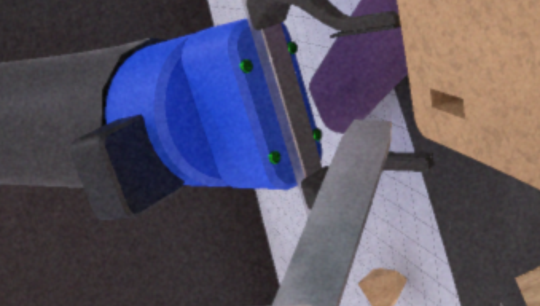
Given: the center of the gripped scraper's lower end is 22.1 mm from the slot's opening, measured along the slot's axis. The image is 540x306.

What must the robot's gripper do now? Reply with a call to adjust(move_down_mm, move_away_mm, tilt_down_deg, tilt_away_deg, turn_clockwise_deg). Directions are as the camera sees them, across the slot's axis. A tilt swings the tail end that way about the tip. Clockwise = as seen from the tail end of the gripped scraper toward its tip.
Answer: adjust(1.0, 1.4, -27, 41, -11)

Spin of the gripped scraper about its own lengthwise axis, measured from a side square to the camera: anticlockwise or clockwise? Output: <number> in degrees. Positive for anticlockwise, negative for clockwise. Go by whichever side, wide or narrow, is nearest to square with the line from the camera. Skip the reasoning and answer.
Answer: 22

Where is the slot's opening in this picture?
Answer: (446, 103)

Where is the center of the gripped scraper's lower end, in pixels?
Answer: (372, 121)

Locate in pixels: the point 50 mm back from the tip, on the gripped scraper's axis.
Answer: (317, 272)

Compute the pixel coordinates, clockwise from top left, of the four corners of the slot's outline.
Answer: (429, 88), (463, 98), (465, 119), (432, 107)

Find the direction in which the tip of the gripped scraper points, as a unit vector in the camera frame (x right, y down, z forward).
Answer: [0.27, -0.73, 0.62]

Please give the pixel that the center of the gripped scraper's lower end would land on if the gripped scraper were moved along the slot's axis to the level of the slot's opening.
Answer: (448, 98)
